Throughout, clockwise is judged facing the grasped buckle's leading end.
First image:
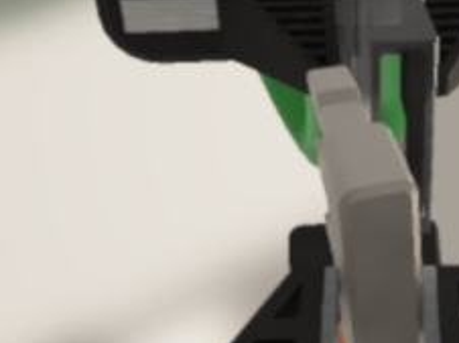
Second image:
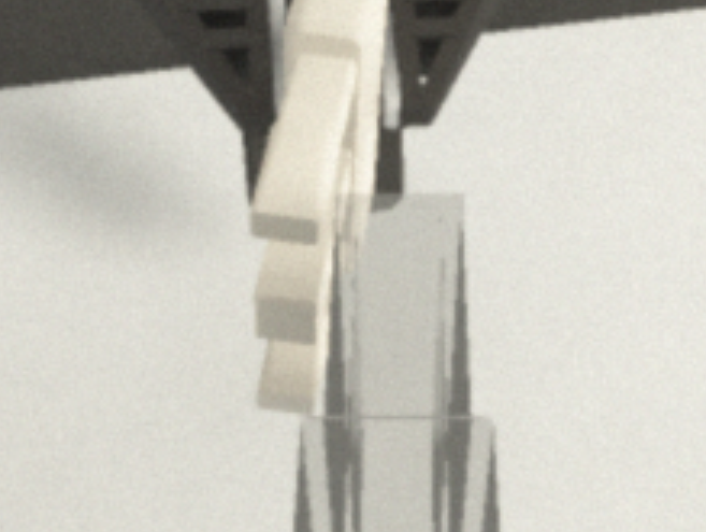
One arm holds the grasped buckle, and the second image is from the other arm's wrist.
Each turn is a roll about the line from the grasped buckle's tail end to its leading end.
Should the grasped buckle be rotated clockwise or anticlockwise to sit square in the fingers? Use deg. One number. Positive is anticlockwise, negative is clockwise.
+4
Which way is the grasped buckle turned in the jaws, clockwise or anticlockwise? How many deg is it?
4° clockwise
